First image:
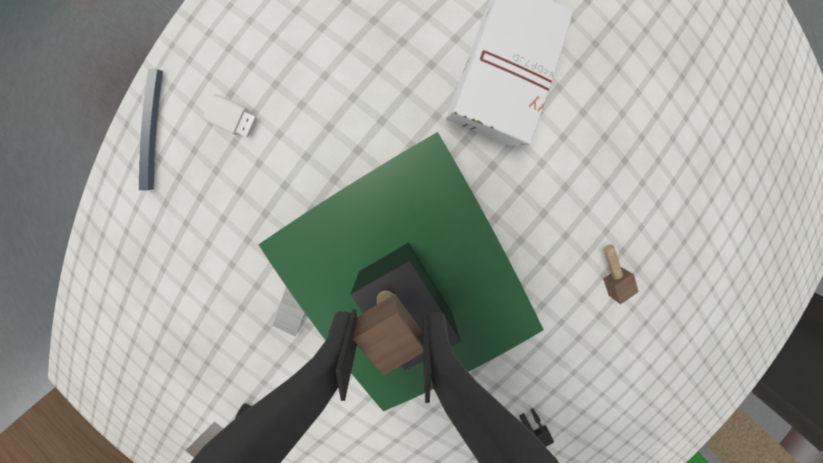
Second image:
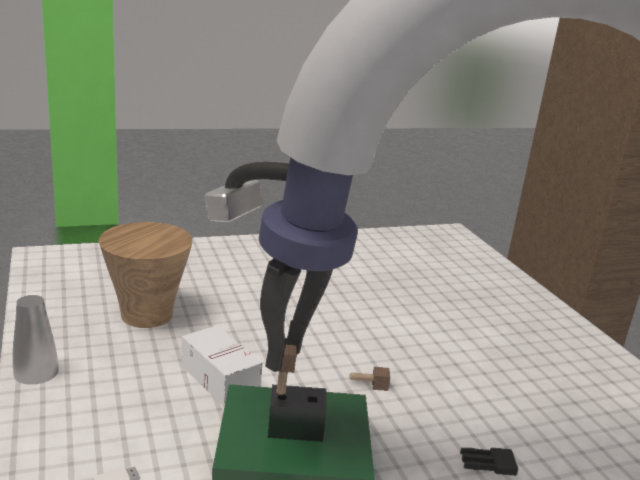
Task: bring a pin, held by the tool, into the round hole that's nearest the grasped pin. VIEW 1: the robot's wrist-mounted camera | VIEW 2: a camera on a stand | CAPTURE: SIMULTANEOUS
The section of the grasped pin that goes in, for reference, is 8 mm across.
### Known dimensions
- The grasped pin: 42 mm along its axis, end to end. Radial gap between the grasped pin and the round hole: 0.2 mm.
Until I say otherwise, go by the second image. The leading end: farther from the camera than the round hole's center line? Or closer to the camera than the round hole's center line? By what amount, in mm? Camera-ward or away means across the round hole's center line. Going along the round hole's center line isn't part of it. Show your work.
The second image: leading end at [280, 392], round hole at [282, 397]
The first image: leading end at [385, 298], round hole at [386, 297]
Let g be the gap along the axis, d the offset away from the second image's camera, and s the offset to the right in the second image
s ≈ -1.4 mm
In the second image it looks 3.6 mm out along the axis: 0.81 g + 0.59 d = 3.6
In the first image it looks 0.1 mm out along the axis: 0.4 g - 0.57 d + 0.72 s = 0.1
Solving: g = 3.9 mm, d = 0.8 mm
Answer: Farther, 0.8 mm
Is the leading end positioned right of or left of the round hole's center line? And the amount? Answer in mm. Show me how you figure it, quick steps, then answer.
Leading end at [280, 392], round hole at [282, 397]
Gap along the axis ≈ 4.0 mm
Pushed straight in, it lands at [280, 396]
Its miss has a component of 1.6 px left
Scale that way ≈ 1.15 px/mm
Offset = 1.6 / 1.15 = 1.4 mm
Answer: Left, 1.4 mm
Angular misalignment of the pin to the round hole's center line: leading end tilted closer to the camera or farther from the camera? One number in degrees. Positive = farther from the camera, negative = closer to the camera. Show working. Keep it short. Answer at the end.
Leading end at [280, 392]
30 mm back along its center line: [284, 362]
If it were straight, that would be at [283, 363]
The difference has a component of 1.5 px farther from the camera
At about 0.66 px/mm, that's 1.5 / 0.66 = 2.3 mm
Its back end leans asin(2.3 / 30) = 4° that way, so its leading end points closer to the camera
Answer: -4
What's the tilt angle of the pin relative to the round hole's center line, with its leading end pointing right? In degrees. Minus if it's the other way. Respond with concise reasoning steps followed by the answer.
Leading end at [280, 392]
30 mm back along its center line: [284, 362]
If it were straight, that would be at [283, 363]
The difference has a component of 1.1 px right
At about 1.18 px/mm, that's 1.1 / 1.18 = 0.9 mm
Its back end leans asin(0.9 / 30) = 2° that way, so its leading end points left
Answer: -2
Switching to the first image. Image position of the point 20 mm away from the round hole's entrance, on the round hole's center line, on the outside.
[384, 317]
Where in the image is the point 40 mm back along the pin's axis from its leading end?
[389, 342]
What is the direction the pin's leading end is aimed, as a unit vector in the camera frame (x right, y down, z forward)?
[-0.10, -0.20, 0.97]
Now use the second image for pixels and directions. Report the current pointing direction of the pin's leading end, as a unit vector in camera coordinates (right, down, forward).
[-0.12, 0.94, 0.32]
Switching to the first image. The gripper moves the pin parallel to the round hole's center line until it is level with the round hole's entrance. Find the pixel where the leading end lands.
[386, 294]
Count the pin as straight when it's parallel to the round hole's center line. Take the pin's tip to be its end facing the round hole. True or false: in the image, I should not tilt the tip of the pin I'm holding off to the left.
True
